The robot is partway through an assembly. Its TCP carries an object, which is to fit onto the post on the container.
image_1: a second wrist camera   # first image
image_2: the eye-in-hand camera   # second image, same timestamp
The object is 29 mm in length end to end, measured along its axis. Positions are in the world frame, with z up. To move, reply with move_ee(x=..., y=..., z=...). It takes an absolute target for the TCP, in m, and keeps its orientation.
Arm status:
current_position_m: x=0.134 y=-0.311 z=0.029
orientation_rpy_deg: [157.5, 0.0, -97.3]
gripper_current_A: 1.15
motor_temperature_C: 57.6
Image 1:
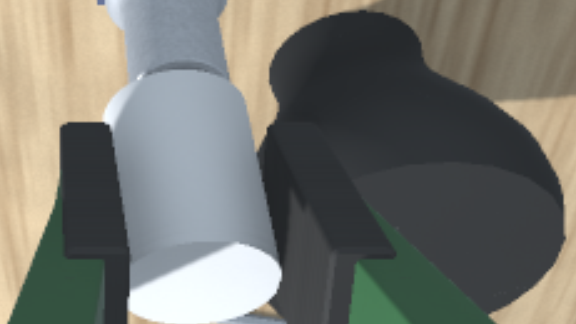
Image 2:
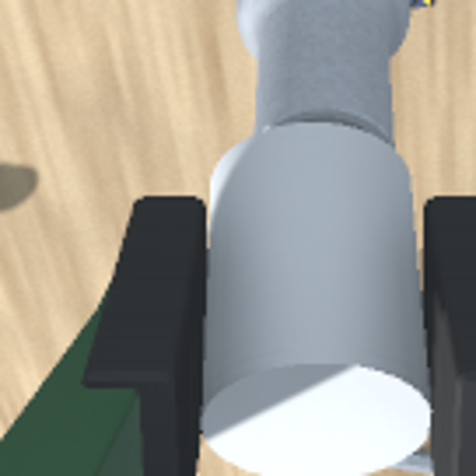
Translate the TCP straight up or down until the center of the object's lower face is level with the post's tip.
move_ee(x=0.134, y=-0.311, z=0.025)

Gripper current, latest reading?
1.15 A
